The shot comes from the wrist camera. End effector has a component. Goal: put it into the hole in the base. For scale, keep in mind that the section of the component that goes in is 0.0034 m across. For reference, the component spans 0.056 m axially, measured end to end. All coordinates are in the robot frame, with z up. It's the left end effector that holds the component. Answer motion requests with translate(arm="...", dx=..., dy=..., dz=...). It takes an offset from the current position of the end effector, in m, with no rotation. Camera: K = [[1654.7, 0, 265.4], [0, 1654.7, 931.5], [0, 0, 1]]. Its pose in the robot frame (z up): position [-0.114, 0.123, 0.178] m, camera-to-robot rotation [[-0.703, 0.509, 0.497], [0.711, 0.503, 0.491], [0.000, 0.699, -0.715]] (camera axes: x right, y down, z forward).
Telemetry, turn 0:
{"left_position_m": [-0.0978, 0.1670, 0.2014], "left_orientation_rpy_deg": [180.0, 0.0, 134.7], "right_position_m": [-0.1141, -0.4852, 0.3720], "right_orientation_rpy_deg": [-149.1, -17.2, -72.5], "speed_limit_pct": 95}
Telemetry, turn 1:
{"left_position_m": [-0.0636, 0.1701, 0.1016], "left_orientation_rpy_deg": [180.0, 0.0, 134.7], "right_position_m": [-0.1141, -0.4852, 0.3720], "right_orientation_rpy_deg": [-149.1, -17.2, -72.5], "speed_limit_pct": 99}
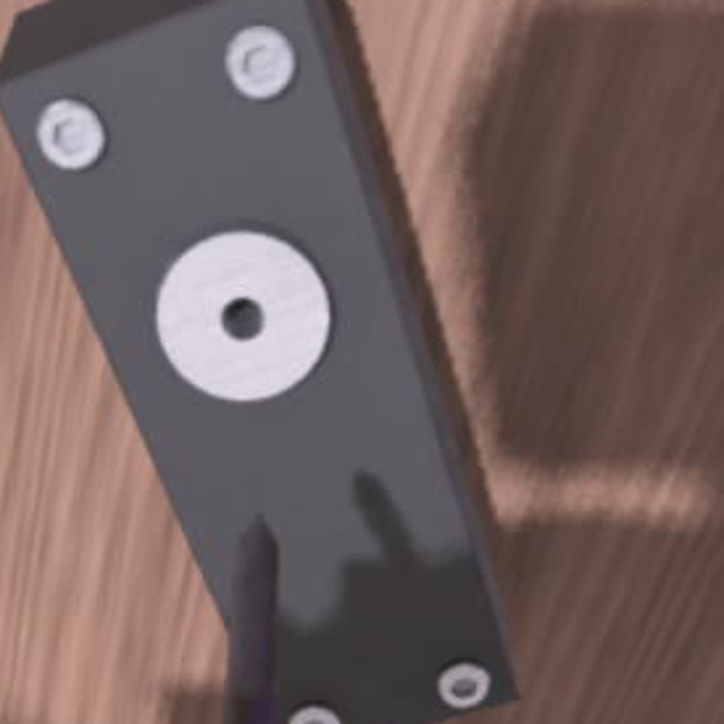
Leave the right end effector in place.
translate(arm="right", dx=0.0000, dy=0.0000, dz=0.0000)
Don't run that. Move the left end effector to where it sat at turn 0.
translate(arm="left", dx=-0.0342, dy=-0.0031, dz=0.0998)
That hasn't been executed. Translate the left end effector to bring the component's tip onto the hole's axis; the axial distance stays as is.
translate(arm="left", dx=0.0011, dy=-0.0011, dz=0.0000)
